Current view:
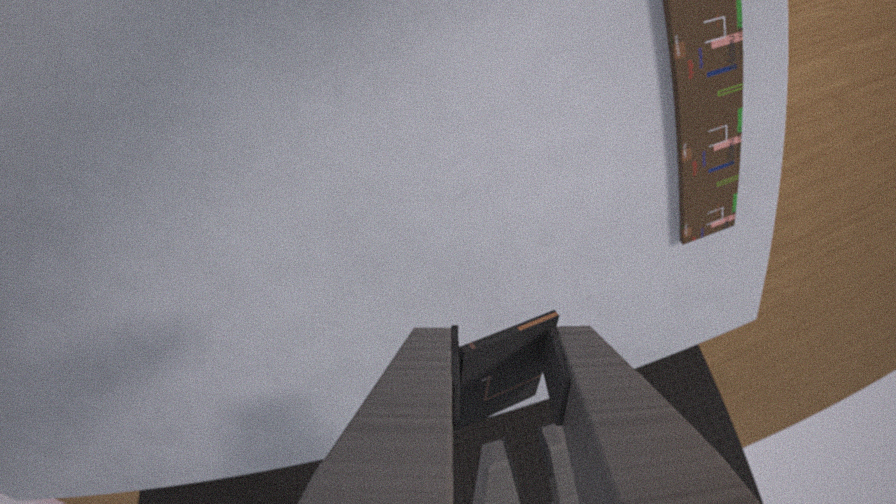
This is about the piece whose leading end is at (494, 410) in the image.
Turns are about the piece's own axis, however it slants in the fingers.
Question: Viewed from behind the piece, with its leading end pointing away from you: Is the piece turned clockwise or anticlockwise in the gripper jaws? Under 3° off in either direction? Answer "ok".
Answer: Anticlockwise

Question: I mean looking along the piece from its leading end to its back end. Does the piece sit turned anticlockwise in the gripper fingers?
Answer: No

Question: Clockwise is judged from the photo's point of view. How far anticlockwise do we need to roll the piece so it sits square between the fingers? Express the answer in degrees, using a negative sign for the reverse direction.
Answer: -27

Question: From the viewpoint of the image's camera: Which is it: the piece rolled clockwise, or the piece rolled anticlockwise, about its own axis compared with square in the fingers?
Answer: Anticlockwise
